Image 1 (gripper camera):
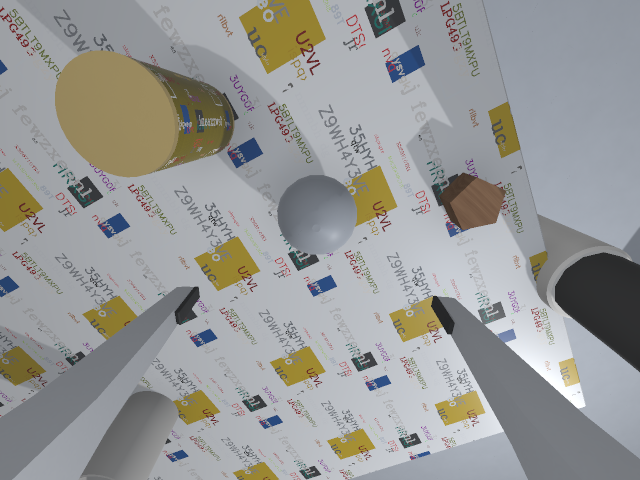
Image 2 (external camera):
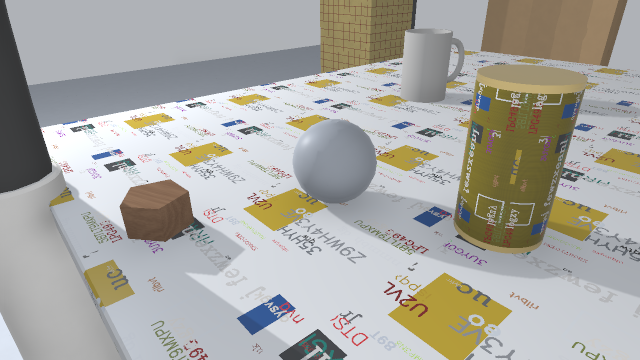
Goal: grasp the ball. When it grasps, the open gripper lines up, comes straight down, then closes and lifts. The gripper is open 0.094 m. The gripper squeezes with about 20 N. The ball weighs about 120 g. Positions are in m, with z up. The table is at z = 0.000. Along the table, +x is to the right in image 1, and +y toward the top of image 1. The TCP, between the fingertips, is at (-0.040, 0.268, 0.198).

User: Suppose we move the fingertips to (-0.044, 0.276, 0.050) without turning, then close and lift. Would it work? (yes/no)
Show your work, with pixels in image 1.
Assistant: Open fingertips: (260, 191) and (370, 196)
Their height above the table: 0.050 m
Way in: clear.
The fingers overlap it by 0.017 m from their tips.
They meet a corner or a slope.
That's too steep for friction to hold.
Answer: no

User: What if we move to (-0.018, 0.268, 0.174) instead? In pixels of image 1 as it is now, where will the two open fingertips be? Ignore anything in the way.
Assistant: (265, 264) and (460, 272)

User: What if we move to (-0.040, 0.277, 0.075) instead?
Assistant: (258, 197) and (379, 202)

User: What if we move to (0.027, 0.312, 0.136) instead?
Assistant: (354, 159) and (527, 167)

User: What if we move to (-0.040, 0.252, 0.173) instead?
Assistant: (223, 291) and (410, 298)
